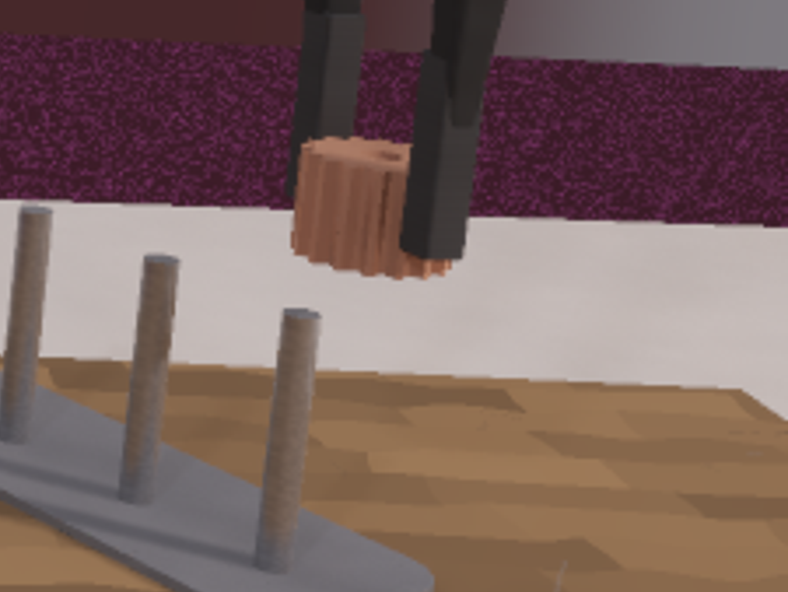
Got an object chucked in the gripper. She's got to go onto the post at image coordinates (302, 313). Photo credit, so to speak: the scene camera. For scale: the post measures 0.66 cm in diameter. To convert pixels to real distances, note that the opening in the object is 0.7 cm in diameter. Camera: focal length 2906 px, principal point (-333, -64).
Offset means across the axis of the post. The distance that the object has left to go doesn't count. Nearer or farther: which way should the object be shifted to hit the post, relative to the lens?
Nearer
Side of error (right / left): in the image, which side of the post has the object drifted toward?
Right
